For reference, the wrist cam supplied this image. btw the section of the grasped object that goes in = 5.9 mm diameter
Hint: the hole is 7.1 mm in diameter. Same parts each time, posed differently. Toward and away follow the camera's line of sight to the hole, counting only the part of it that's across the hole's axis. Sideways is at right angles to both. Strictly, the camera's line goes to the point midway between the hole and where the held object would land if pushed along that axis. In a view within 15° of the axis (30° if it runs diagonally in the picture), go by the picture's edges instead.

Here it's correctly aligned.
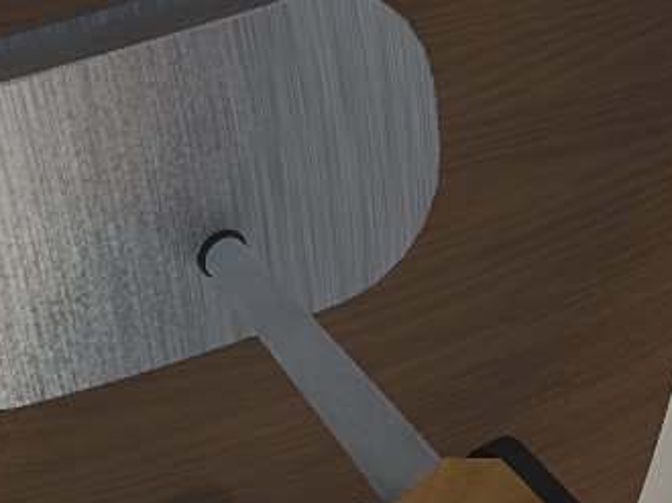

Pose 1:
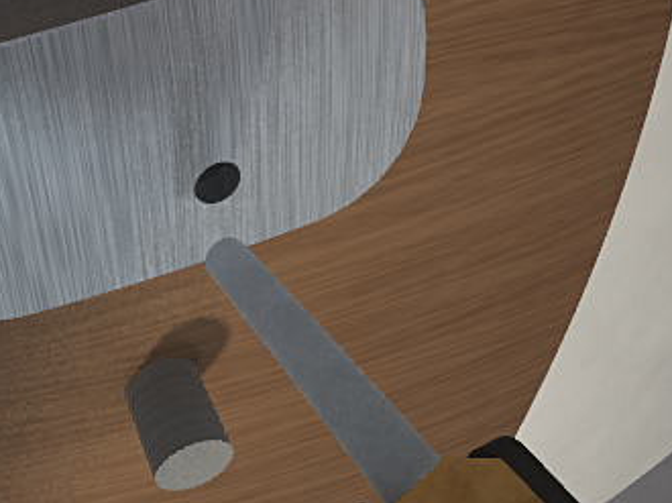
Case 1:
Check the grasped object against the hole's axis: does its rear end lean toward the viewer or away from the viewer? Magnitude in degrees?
toward, 16°

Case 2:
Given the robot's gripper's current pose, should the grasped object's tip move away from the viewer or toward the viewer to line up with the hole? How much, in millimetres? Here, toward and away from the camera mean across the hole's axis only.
toward, 1 mm

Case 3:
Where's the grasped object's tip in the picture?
[226, 258]

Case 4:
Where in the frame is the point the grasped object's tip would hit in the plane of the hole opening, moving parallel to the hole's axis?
[193, 204]

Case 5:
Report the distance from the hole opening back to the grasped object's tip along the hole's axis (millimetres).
12 mm

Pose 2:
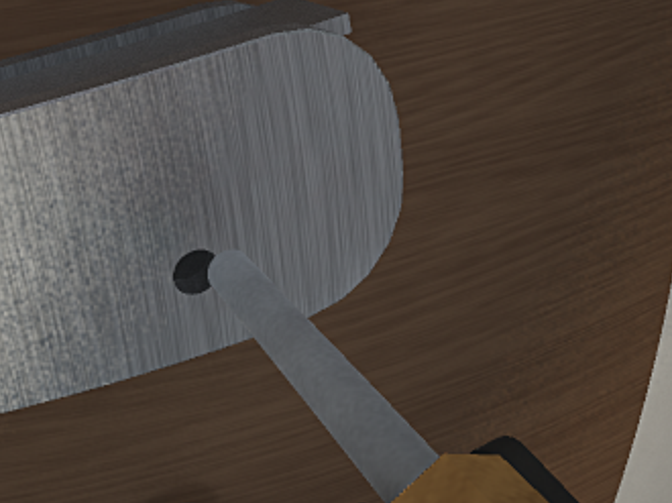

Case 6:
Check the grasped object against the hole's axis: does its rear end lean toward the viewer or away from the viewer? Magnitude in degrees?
toward, 2°

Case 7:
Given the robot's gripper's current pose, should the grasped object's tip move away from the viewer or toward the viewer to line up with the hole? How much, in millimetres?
away, 3 mm

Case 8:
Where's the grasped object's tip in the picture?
[228, 270]

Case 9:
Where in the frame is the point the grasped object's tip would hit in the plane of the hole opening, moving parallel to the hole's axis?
[204, 242]

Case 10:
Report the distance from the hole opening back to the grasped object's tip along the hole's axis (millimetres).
10 mm
